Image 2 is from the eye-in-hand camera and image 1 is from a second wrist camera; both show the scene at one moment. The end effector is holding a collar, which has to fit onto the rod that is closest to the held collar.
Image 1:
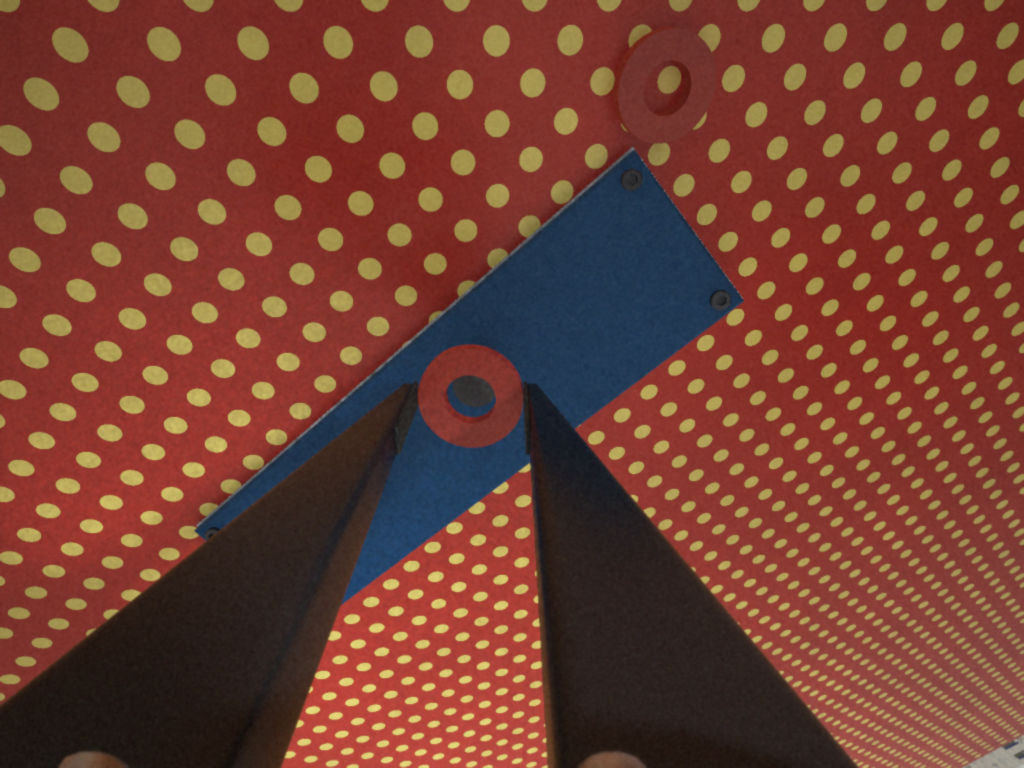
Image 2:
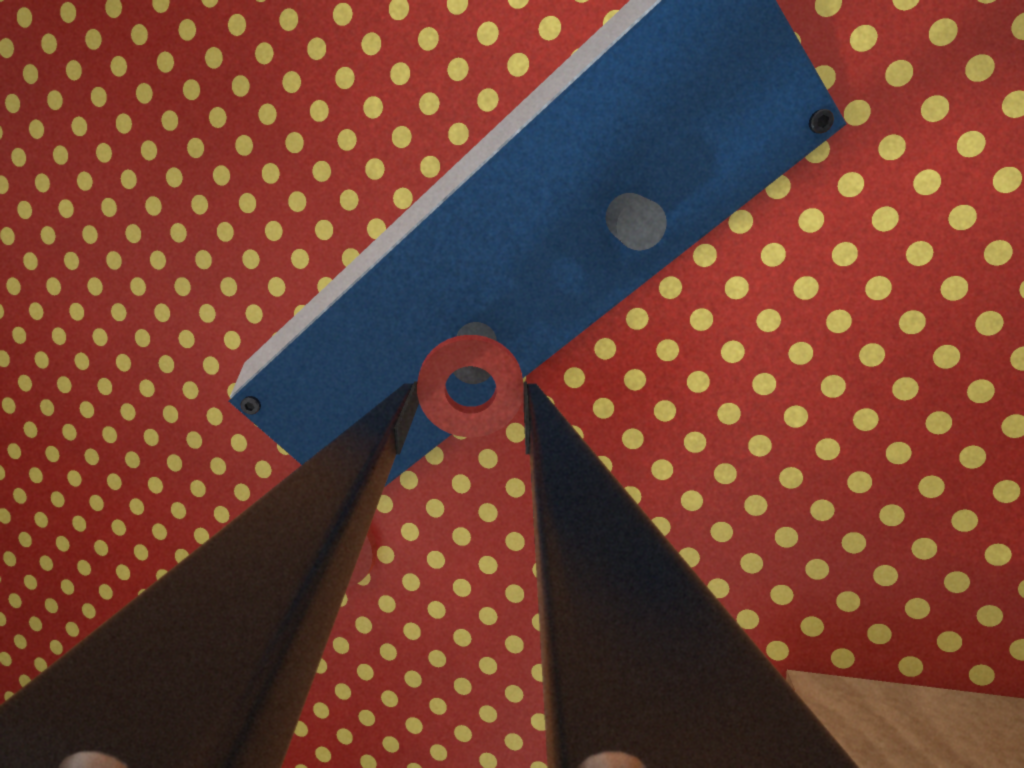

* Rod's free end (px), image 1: [475, 386]
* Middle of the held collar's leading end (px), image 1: [472, 393]
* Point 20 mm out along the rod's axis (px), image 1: [470, 414]
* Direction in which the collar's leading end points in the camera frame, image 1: [0.05, -0.33, 0.94]
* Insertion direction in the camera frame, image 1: [0.00, -0.34, 0.94]
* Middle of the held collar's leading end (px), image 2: [470, 383]
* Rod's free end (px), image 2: [472, 363]
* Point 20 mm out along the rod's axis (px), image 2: [467, 392]
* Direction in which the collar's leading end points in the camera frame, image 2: [-0.05, -0.39, 0.92]
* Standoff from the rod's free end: 11 mm
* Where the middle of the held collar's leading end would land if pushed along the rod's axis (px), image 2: [473, 368]
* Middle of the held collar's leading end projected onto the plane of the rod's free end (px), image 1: [474, 380]
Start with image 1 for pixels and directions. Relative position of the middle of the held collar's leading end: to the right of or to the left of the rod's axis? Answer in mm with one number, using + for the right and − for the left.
0
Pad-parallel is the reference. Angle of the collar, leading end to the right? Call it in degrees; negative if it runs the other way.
3
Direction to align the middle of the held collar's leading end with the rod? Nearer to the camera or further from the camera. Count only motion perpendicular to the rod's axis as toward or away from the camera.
Further
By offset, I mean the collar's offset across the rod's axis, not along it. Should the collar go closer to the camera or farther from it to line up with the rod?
Farther
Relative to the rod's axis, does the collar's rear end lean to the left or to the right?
Left
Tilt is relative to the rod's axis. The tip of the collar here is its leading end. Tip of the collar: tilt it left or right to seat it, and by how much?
Left by 3°
